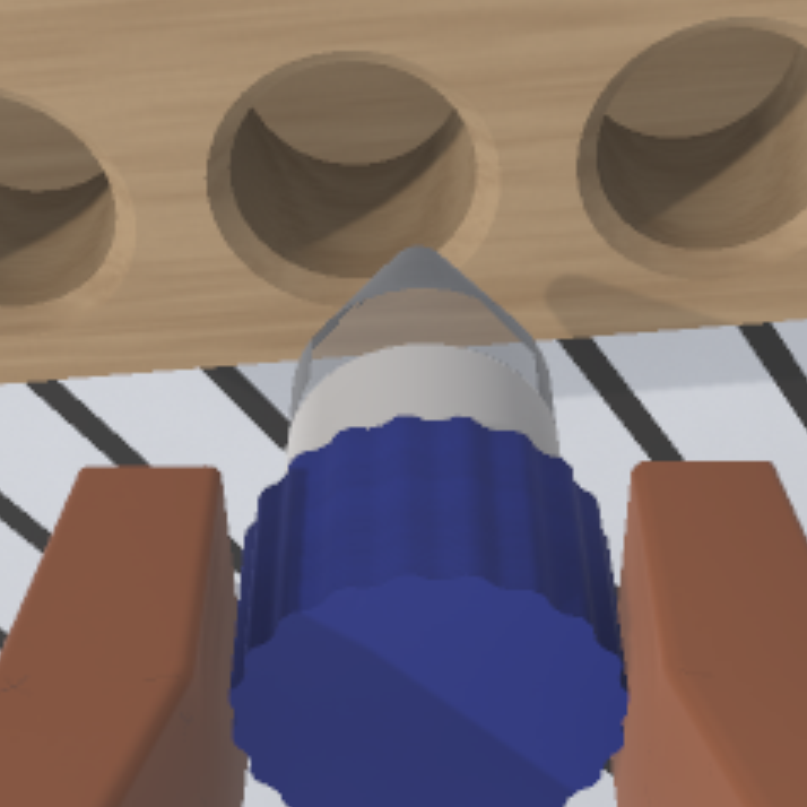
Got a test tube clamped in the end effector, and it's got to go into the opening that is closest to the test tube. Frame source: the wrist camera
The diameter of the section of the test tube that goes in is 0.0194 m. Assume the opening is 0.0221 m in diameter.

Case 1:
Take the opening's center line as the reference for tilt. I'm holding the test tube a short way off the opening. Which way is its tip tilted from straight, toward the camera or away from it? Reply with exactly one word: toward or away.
away
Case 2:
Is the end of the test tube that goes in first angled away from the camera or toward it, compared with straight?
away
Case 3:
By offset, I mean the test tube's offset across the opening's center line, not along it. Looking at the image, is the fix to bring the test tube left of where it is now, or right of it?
The fix is to bring it left.
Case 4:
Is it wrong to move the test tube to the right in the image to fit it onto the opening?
Yes
